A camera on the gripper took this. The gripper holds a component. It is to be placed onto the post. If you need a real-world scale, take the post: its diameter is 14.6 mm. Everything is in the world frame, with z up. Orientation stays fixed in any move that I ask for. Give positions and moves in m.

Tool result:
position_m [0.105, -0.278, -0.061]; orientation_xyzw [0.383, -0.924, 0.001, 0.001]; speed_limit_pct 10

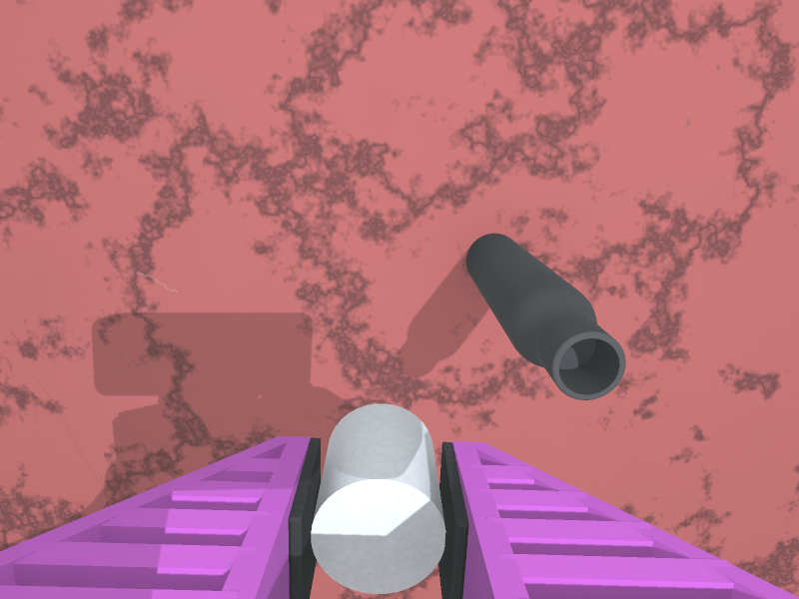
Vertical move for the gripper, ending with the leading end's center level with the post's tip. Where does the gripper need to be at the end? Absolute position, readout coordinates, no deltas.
[0.105, -0.278, -0.079]
